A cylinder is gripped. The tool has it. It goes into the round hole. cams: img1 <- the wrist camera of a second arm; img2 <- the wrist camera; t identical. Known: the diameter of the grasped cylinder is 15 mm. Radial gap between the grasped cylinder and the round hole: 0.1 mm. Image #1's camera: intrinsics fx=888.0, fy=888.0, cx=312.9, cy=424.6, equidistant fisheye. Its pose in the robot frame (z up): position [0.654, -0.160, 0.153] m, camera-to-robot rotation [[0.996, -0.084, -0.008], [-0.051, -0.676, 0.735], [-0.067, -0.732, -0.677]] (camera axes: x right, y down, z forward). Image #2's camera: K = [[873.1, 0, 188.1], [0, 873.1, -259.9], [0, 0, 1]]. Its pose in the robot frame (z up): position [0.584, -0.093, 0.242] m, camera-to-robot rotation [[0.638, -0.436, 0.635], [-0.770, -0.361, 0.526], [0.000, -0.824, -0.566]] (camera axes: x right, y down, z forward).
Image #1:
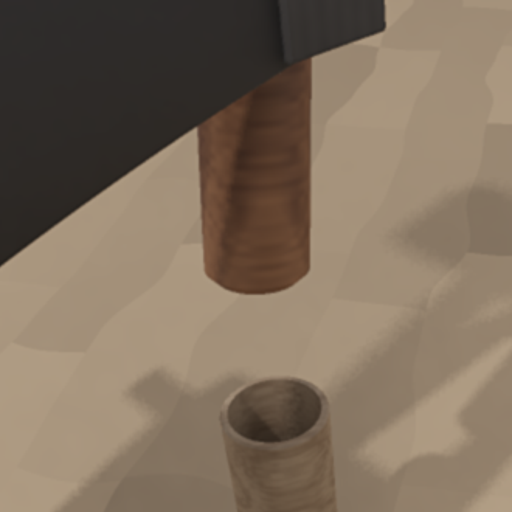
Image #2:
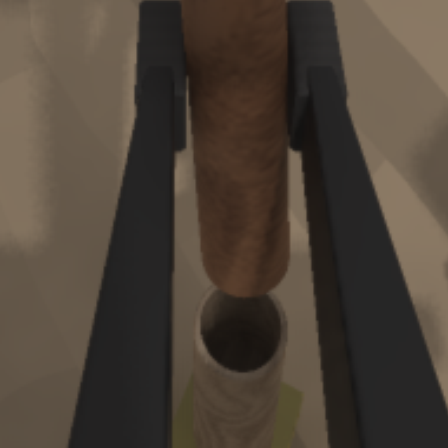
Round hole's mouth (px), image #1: [274, 409]
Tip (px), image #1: [257, 276]
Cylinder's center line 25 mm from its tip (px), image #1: [253, 105]
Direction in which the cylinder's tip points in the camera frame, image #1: [-0.01, 0.83, 0.56]
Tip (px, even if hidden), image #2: [245, 259]
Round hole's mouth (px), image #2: [240, 325]
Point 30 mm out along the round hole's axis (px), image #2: [246, 245]
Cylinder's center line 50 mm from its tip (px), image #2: [235, 39]
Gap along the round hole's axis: 25.3 mm
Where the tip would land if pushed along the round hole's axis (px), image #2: [240, 325]
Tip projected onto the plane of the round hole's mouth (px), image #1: [274, 409]
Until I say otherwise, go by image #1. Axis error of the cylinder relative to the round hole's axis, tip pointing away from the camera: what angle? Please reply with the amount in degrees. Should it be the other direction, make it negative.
-8
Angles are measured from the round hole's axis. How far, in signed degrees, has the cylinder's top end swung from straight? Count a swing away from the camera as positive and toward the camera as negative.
+8°
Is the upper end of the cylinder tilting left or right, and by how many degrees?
Right, 5 degrees
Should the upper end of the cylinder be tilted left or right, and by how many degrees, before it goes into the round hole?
Left, 5 degrees
